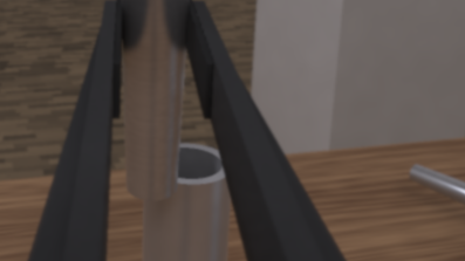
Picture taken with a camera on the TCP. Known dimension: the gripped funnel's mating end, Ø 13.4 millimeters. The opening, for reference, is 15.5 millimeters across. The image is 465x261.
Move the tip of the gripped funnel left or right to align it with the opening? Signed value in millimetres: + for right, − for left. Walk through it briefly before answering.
Leading end at [151, 186], opening at [188, 162]
Gap along the axis ≈ 0.5 mm
Pushed straight in, it lands at [151, 188]
Its miss has a component of 35.6 px left
Scale that way ≈ 4.58 px/mm
Offset = 35.6 / 4.58 = 7.8 mm
Final answer: 7.8

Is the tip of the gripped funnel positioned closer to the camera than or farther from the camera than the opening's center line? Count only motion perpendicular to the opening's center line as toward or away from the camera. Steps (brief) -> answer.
Leading end at [151, 186], opening at [188, 162]
Gap along the axis ≈ 0.5 mm
Pushed straight in, it lands at [151, 188]
Its miss has a component of 27.4 px closer to the camera
Scale that way ≈ 2.19 px/mm
Offset = 27.4 / 2.19 = 12.5 mm
Final answer: Closer

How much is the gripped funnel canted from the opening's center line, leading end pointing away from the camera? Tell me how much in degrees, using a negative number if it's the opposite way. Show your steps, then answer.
Leading end at [151, 186]
30 mm back along its center line: [154, 52]
If it were straight, that would be at [154, 49]
The difference has a component of 2.8 px closer to the camera
At about 1.51 px/mm, that's 2.8 / 1.51 = 1.9 mm
Its back end leans asin(1.9 / 30) = 4° that way, so its leading end points farther from the camera
Final answer: 4
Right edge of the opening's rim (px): [222, 164]
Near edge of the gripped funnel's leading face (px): [150, 200]
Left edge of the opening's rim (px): [154, 160]
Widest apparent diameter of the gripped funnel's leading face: 51 px
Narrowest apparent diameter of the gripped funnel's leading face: 28 px
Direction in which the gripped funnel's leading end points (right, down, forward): [0.00, 0.95, 0.30]
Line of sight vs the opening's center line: 63°
